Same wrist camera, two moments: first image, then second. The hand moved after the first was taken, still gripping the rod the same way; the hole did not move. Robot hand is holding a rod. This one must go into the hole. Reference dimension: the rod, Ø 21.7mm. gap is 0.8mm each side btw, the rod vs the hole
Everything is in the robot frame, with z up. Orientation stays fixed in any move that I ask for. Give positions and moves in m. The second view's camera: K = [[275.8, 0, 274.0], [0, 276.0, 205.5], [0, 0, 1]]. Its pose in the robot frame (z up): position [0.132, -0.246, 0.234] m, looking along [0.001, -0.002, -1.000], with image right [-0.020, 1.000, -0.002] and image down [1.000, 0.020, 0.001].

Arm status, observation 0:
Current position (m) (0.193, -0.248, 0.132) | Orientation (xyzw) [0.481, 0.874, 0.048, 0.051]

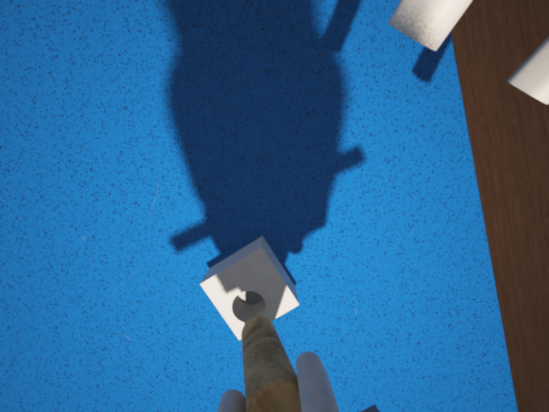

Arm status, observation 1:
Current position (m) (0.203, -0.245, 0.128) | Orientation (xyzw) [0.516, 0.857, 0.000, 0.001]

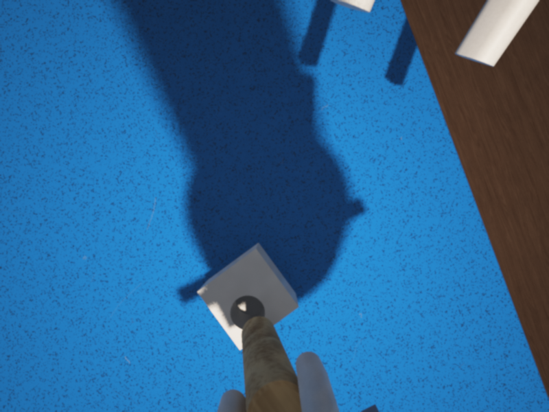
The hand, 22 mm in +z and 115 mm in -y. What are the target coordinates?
(0.203, -0.360, 0.150)

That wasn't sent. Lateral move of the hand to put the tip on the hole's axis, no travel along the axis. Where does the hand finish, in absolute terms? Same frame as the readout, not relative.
(0.194, -0.253, 0.128)

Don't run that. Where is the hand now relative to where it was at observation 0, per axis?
(0.010, 0.003, -0.004)
